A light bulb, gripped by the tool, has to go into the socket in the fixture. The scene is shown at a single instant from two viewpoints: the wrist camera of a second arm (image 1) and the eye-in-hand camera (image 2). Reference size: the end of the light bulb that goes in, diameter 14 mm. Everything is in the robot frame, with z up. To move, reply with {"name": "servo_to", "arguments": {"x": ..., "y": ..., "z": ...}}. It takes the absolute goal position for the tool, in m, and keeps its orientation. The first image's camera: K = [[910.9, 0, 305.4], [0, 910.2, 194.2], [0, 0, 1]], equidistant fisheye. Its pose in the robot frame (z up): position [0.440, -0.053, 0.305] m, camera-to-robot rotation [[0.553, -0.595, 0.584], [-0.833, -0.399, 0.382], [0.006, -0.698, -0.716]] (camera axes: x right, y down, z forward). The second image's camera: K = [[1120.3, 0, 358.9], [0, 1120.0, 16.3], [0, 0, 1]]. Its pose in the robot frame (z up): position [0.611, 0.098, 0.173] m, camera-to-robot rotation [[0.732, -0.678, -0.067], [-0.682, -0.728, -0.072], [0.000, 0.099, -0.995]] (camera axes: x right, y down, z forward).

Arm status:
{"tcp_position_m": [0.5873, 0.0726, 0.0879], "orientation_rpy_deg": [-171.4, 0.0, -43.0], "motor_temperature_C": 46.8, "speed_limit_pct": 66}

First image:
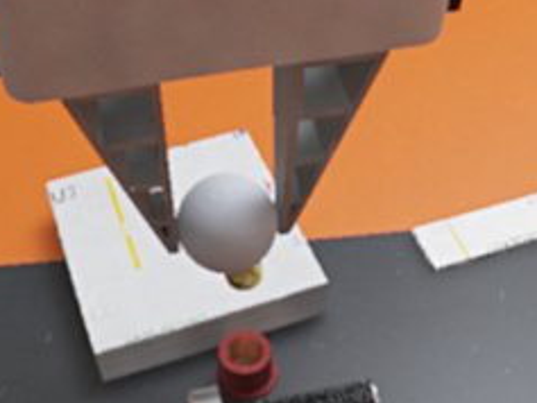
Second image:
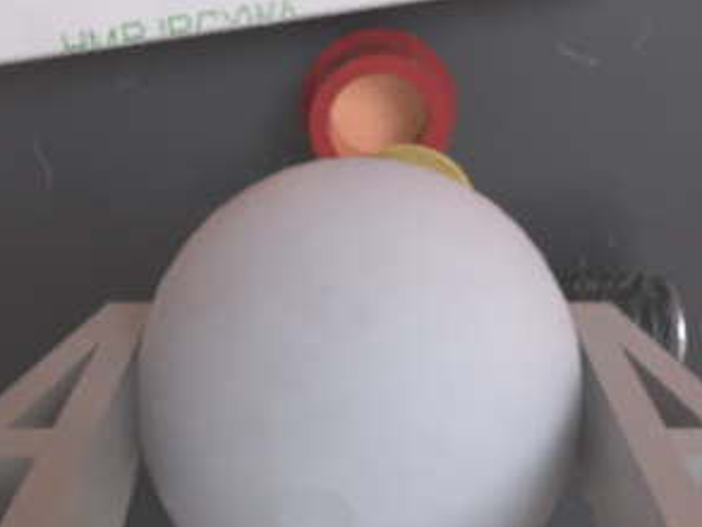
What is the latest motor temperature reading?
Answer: 46.8 C
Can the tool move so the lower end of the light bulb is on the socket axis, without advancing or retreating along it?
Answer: {"name": "servo_to", "arguments": {"x": 0.5854, "y": 0.0737, "z": 0.0879}}
